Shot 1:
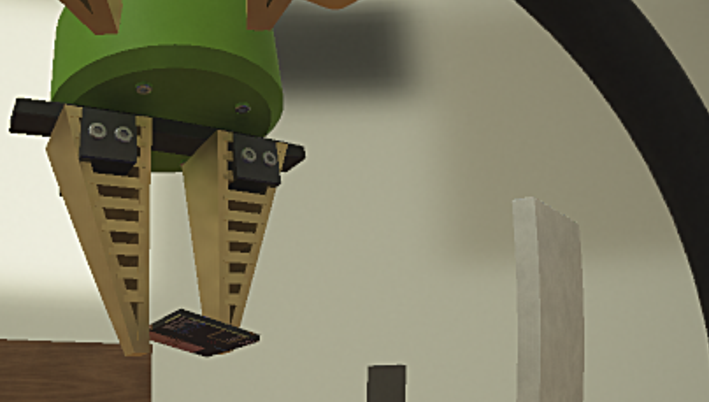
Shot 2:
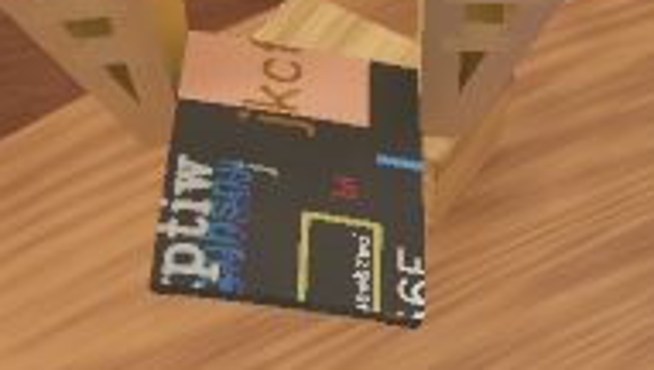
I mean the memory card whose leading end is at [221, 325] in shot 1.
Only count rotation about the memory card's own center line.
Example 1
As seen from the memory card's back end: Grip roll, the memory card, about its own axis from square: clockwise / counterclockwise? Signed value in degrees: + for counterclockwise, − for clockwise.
+16.4
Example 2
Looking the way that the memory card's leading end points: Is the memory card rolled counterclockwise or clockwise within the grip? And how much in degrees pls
Counterclockwise, 16.4°
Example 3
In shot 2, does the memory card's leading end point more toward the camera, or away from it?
Toward
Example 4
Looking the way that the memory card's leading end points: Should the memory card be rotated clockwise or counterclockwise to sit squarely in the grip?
Clockwise
